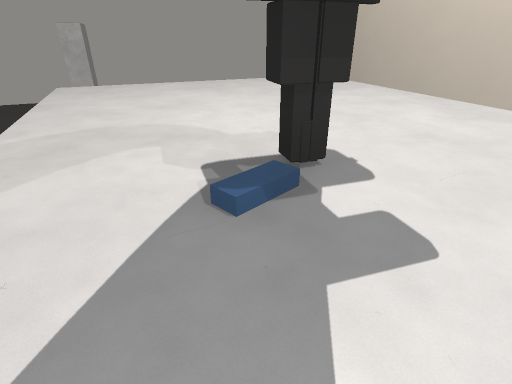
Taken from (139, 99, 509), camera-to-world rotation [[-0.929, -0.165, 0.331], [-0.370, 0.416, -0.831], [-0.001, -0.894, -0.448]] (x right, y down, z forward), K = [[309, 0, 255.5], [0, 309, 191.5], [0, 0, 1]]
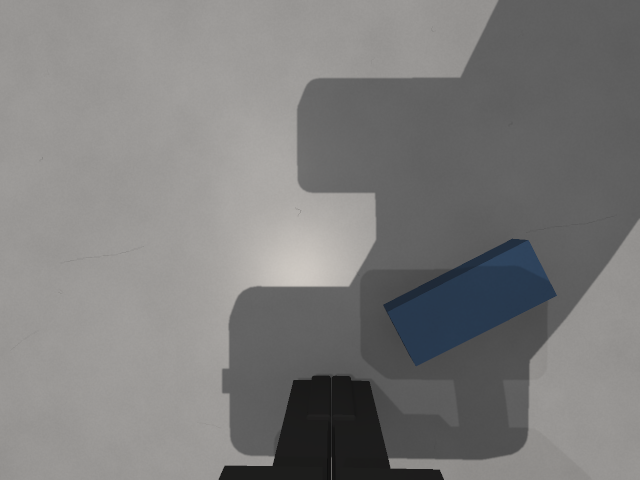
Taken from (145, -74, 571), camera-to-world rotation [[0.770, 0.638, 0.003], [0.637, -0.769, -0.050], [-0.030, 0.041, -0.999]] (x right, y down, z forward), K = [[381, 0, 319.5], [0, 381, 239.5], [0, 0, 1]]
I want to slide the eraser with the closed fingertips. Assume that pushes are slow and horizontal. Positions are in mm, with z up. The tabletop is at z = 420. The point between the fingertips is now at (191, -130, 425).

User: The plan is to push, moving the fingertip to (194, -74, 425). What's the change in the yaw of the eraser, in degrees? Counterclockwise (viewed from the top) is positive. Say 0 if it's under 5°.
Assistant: -17

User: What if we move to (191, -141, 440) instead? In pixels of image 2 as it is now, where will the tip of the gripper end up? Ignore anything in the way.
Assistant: (311, 454)

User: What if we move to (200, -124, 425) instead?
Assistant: (358, 412)
